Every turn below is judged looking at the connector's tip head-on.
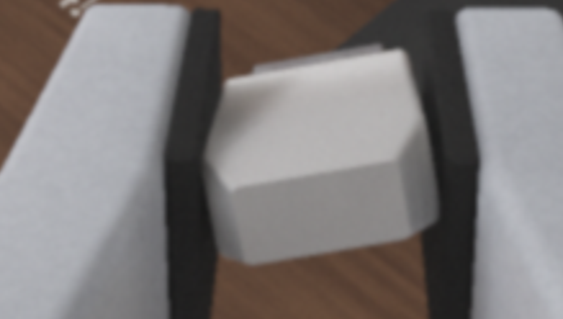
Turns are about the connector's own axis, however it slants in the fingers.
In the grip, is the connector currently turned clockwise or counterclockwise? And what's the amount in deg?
clockwise, 11°
